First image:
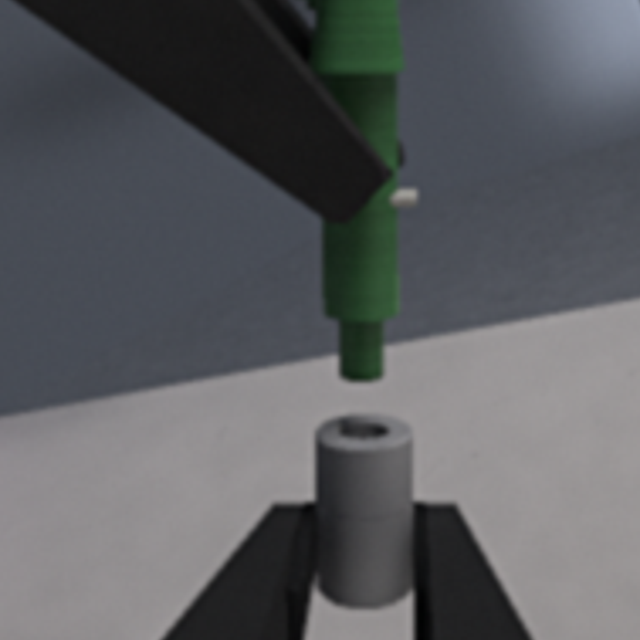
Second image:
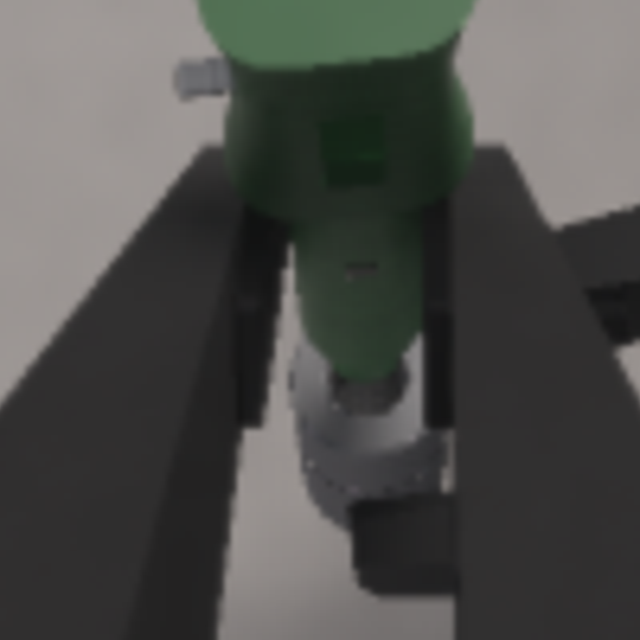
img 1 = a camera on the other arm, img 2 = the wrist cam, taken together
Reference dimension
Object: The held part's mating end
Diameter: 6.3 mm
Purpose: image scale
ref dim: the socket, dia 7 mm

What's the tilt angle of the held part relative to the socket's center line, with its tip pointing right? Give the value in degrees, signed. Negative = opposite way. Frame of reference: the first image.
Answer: 0
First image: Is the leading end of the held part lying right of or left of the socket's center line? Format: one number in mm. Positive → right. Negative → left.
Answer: -0.2
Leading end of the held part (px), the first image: [361, 376]
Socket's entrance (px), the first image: [363, 429]
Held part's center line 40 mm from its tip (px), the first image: [358, 81]
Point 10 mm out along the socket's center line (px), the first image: [363, 360]
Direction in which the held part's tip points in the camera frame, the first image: [0.00, 0.98, 0.22]
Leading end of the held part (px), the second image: [365, 347]
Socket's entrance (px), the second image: [367, 376]
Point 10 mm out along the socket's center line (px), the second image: [364, 334]
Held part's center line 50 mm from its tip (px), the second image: [344, 79]
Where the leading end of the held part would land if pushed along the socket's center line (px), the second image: [367, 379]
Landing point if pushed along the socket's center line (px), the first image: [362, 429]
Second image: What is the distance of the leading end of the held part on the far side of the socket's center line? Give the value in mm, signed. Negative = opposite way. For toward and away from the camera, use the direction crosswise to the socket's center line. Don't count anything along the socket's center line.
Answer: -0.2
